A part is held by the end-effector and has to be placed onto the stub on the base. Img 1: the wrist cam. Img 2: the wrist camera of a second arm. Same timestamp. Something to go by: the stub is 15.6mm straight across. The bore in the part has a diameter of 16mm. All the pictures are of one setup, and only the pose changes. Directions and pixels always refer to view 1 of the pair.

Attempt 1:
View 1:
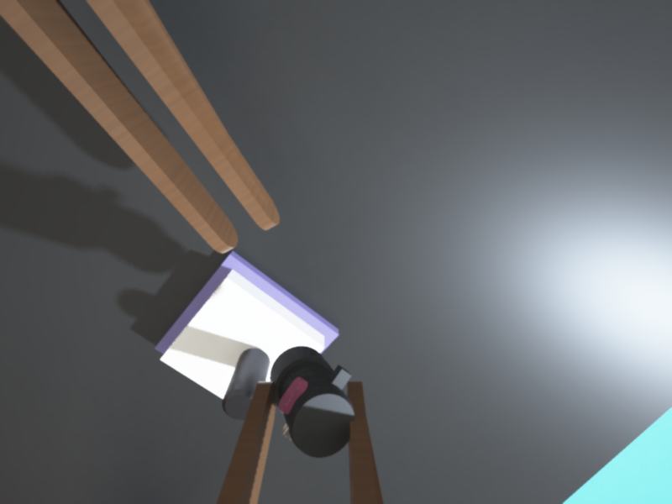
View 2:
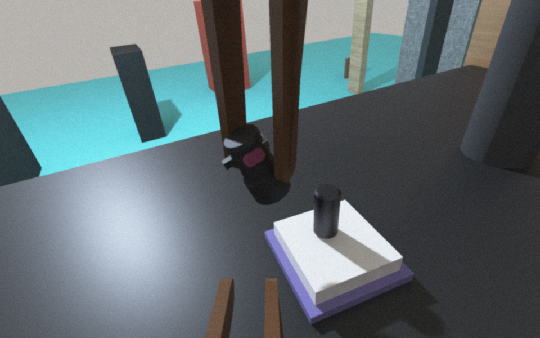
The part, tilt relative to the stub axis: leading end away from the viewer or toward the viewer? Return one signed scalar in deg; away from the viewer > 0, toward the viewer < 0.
18

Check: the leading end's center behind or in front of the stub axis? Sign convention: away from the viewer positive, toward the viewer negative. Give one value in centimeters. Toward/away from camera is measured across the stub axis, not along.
-2.58

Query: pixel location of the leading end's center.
(299, 374)

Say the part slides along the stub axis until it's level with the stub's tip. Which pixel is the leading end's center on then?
(300, 363)

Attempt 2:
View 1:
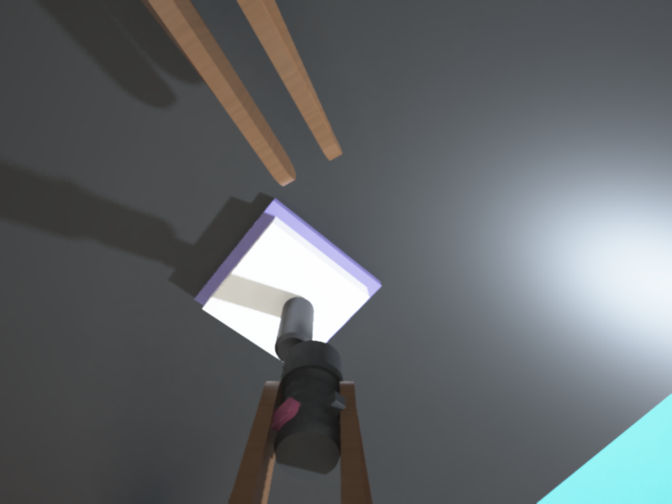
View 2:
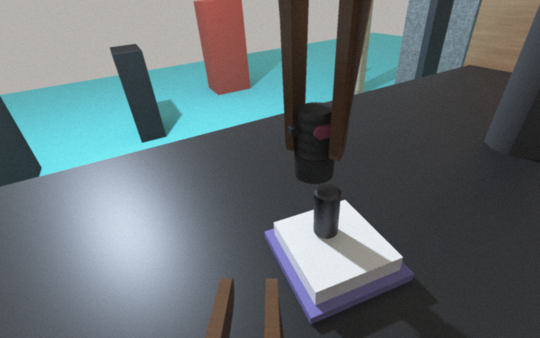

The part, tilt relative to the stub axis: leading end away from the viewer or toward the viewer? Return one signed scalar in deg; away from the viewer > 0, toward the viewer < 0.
0

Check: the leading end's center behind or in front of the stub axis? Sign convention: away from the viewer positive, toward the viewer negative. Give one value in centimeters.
-0.20

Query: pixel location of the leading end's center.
(313, 364)

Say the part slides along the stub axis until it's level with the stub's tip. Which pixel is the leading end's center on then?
(313, 348)

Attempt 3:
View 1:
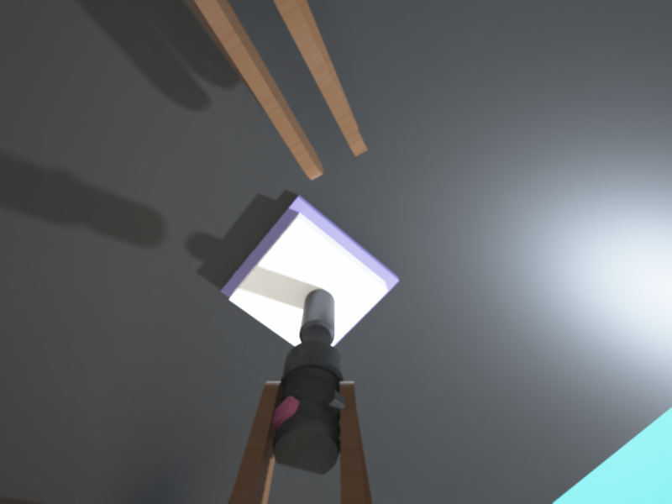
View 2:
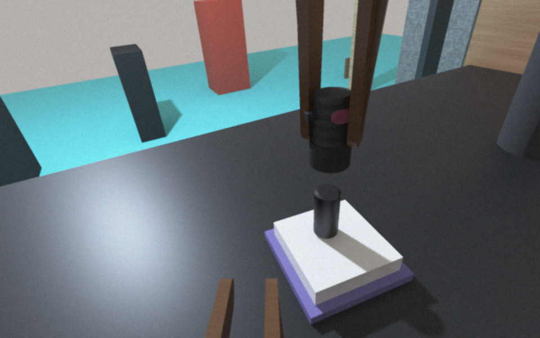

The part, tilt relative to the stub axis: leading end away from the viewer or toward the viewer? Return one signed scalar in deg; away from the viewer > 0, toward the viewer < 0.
0

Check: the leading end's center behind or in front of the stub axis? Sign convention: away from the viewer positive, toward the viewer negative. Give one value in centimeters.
0.00

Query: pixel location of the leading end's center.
(314, 364)

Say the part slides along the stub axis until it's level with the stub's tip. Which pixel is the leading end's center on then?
(316, 337)
